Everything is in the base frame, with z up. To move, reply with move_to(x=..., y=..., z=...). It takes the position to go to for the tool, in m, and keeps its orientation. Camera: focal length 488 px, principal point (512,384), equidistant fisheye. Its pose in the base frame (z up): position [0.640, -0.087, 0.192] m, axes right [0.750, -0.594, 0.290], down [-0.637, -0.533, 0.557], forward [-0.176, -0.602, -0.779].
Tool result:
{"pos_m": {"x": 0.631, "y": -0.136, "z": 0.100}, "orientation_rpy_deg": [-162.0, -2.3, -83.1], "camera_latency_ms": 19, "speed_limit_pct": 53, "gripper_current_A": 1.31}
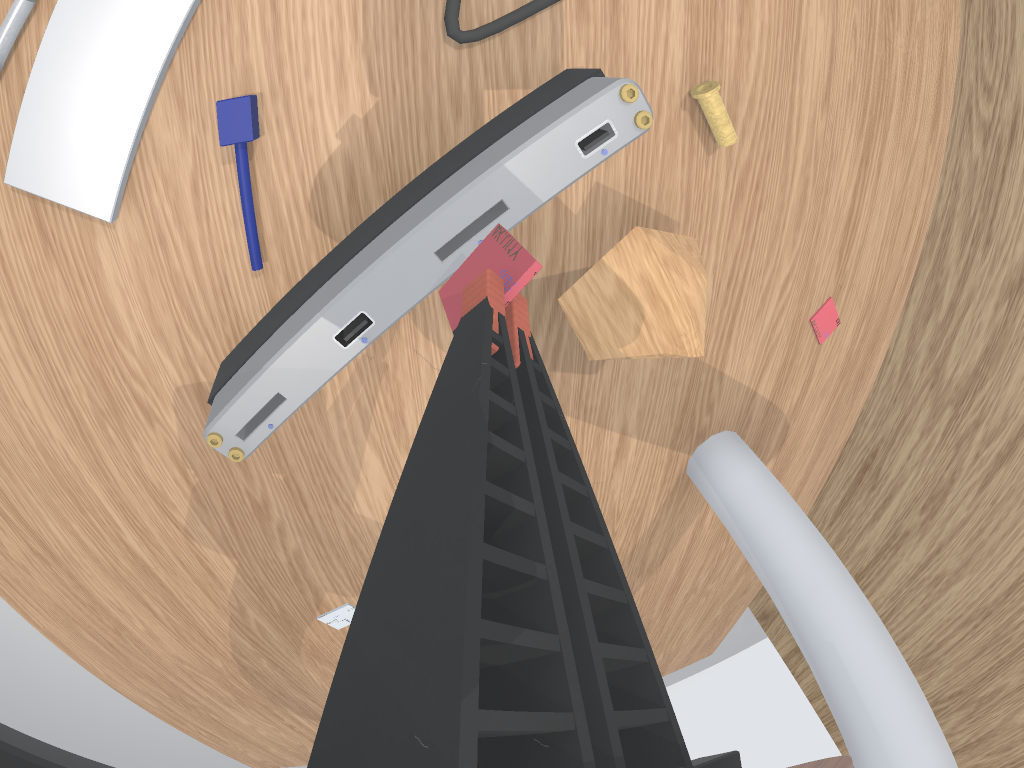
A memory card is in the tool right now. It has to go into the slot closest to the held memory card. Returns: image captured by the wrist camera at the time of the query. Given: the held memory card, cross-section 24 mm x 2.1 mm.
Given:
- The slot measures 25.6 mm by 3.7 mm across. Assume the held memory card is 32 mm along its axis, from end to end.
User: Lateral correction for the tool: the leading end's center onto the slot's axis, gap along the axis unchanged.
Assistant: move_to(x=0.636, y=-0.138, z=0.100)

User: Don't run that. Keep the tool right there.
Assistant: move_to(x=0.631, y=-0.136, z=0.100)
